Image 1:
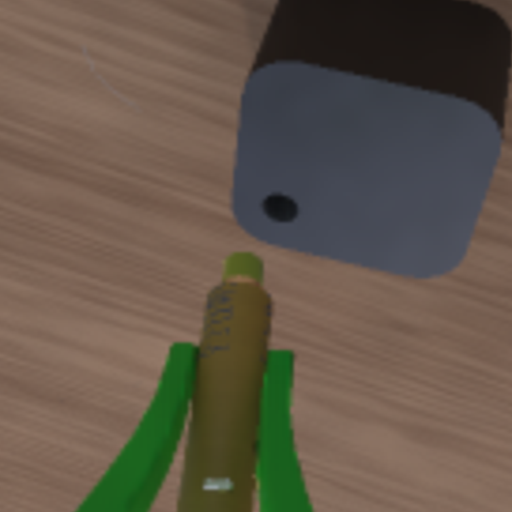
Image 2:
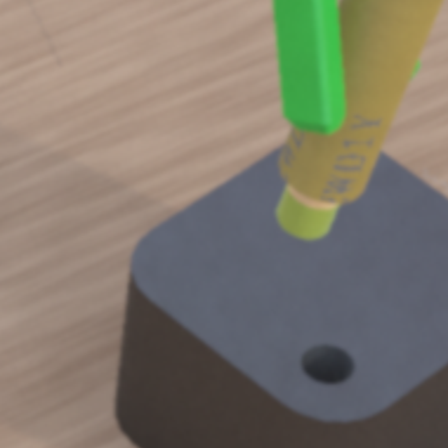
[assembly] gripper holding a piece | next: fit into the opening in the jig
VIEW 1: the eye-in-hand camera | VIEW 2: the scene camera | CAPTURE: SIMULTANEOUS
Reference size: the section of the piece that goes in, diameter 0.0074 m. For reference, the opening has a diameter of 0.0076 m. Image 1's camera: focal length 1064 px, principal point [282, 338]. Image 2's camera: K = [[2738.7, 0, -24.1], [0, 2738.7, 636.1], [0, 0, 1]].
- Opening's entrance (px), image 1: [280, 208]
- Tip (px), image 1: [244, 263]
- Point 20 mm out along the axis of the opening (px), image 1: [257, 277]
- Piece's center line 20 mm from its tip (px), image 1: [233, 354]
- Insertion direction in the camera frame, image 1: [0.21, -0.74, 0.64]
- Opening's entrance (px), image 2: [327, 364]
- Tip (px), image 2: [302, 220]
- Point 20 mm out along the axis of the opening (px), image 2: [348, 262]
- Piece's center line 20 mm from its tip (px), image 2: [348, 107]
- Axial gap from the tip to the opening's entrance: 23.9 mm
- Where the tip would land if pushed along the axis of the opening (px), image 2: [280, 343]
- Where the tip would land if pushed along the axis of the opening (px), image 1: [272, 179]
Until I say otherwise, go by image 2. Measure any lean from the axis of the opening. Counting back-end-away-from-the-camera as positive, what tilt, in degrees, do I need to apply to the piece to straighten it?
-4 degrees
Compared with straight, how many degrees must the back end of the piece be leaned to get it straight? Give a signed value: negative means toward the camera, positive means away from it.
-4°
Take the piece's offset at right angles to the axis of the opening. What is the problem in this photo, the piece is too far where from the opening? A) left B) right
A
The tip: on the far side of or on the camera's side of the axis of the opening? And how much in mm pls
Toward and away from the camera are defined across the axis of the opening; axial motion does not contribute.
2.3 mm to the far side
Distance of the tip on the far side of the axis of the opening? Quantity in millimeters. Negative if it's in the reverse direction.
2.3
